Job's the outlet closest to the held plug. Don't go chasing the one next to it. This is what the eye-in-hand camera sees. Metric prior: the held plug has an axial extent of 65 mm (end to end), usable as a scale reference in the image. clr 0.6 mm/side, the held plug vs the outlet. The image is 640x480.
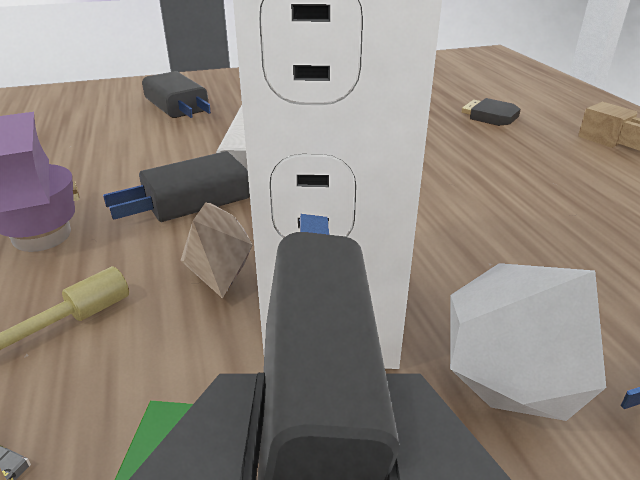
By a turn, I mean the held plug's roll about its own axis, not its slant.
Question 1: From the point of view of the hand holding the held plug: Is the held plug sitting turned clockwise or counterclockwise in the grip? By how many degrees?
clockwise, 10°
